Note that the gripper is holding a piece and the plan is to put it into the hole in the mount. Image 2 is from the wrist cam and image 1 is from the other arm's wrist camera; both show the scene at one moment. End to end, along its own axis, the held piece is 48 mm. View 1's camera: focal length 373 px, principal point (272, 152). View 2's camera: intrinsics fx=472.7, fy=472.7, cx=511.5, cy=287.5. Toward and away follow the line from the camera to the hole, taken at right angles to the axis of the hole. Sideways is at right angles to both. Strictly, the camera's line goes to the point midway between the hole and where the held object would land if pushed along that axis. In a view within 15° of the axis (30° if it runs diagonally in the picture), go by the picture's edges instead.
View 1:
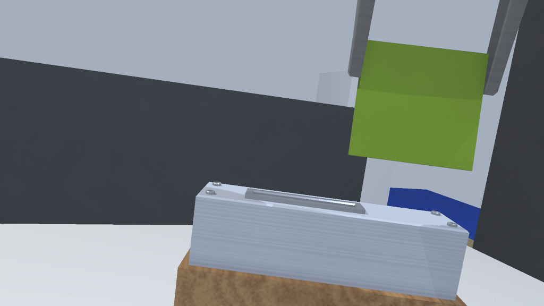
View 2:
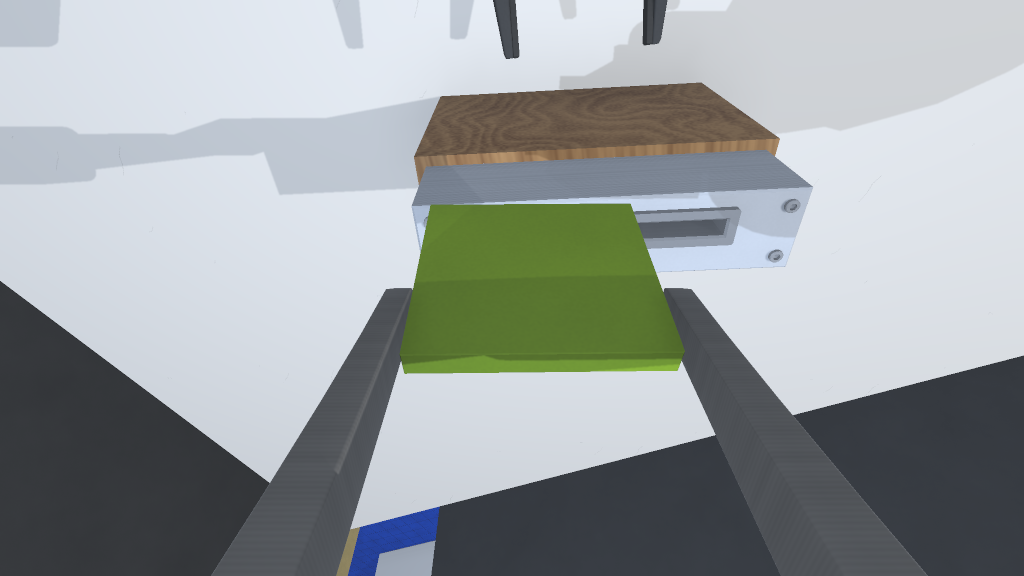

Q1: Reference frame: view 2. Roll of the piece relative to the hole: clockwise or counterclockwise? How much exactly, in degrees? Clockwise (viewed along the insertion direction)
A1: Clockwise, 2.8°
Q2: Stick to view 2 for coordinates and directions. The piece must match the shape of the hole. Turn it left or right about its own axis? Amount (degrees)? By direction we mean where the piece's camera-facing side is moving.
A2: Left, 2.8°
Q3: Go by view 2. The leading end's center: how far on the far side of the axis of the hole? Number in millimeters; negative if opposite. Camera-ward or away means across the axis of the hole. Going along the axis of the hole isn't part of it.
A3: -33.1
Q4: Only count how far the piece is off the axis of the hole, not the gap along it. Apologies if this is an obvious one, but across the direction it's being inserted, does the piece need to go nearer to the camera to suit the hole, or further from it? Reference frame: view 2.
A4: further
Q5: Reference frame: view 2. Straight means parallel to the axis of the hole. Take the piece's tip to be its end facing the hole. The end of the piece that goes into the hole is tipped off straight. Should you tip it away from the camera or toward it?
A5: away
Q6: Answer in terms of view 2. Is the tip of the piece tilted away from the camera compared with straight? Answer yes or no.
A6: no
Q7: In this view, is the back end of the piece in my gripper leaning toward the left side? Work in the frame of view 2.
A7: Yes
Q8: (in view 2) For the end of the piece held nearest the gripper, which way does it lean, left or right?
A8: left
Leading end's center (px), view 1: (408, 162)
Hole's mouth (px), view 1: (304, 198)
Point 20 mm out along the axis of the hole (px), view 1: (310, 158)
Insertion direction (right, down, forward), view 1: [-0.13, 0.98, 0.13]
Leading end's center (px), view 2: (530, 212)
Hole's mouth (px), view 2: (647, 231)
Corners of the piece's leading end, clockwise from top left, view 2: (430, 204), (630, 202), (626, 221), (433, 222)
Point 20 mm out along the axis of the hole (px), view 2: (664, 266)
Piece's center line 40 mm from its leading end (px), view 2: (539, 331)
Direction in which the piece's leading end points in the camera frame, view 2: [-0.01, -0.67, 0.74]
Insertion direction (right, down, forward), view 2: [-0.01, -0.59, 0.81]
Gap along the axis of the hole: 26.3 mm
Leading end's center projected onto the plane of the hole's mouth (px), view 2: (526, 171)
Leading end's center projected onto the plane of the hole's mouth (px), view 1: (397, 223)
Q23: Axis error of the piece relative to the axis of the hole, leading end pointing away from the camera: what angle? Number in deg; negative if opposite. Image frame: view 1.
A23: -6.2
